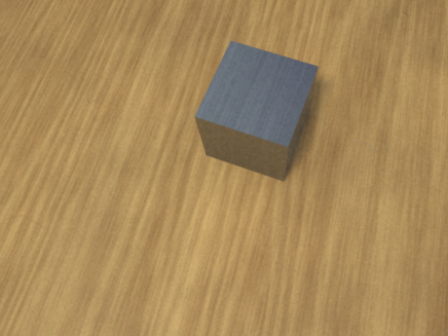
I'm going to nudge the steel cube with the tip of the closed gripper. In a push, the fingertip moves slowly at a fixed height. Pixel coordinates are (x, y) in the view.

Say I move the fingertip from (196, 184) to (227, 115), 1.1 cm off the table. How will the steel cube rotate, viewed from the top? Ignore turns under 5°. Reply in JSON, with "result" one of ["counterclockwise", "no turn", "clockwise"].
{"result": "clockwise"}
